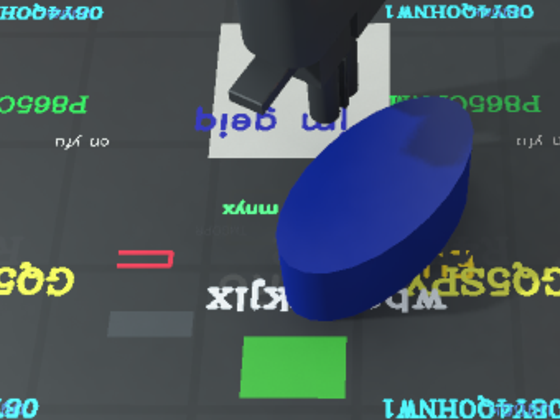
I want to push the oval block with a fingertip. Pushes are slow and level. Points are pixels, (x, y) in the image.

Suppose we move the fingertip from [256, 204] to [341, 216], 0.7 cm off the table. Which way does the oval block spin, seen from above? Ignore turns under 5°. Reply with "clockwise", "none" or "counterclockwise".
none
